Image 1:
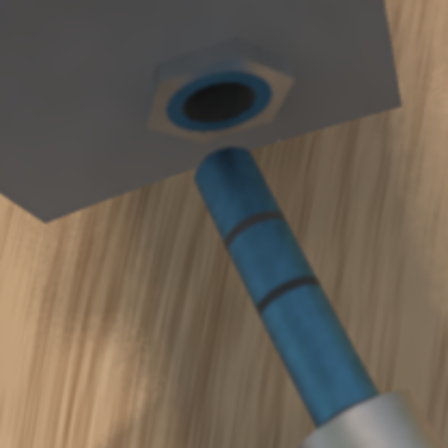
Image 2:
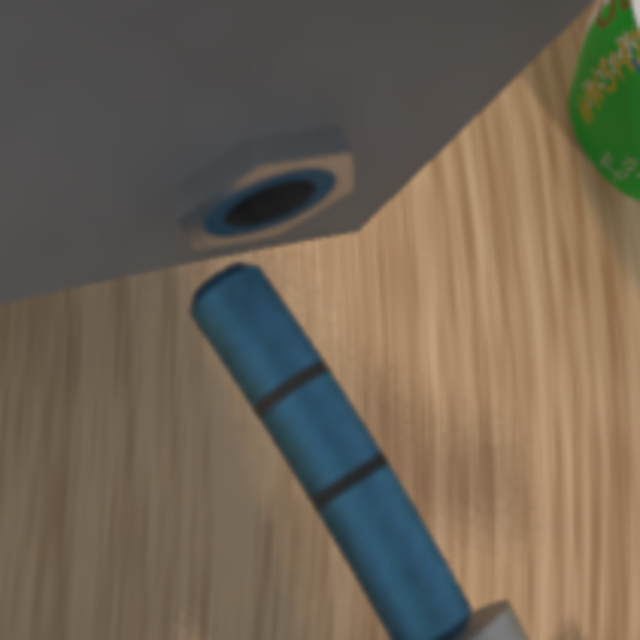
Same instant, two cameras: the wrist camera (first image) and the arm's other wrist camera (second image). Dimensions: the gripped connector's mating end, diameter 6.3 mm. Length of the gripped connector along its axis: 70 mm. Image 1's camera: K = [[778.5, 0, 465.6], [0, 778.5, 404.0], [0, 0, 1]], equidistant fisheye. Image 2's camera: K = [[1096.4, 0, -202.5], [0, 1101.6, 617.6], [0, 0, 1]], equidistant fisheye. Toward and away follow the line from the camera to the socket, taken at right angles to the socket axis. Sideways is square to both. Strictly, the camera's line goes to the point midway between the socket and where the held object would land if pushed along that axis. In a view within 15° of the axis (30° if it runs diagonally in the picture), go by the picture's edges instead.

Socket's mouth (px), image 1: [219, 102]
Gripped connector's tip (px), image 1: [220, 161]
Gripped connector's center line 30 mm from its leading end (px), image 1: [354, 423]
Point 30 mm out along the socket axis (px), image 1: [287, 416]
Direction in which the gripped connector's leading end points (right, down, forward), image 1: [-0.49, -0.86, 0.16]
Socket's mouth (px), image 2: [269, 203]
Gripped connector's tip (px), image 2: [217, 280]
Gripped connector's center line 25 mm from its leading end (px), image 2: [407, 580]
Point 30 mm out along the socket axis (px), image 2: [422, 633]
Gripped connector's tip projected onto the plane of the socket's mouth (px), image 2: [205, 251]
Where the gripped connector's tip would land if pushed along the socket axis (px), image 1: [216, 142]
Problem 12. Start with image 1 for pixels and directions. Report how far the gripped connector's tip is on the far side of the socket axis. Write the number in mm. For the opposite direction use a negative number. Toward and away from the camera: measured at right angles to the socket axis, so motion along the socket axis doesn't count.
7
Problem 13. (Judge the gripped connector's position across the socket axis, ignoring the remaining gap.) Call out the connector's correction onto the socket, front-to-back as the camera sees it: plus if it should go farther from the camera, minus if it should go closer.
-7 mm
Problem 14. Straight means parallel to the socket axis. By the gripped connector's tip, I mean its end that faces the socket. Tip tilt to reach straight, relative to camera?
6° toward the camera.
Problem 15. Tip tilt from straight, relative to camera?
6° away from the camera.
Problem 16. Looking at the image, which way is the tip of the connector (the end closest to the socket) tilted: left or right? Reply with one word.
left
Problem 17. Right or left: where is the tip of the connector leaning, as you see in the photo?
left
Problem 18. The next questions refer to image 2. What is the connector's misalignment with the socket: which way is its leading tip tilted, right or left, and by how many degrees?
Left, 14 degrees
